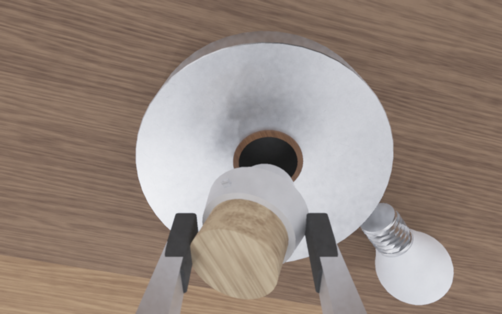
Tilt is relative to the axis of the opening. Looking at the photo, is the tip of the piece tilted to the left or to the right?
To the right.
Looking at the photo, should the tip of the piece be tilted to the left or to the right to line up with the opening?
To the left.
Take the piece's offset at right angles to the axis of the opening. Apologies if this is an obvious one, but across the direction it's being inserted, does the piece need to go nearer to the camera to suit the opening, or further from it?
nearer
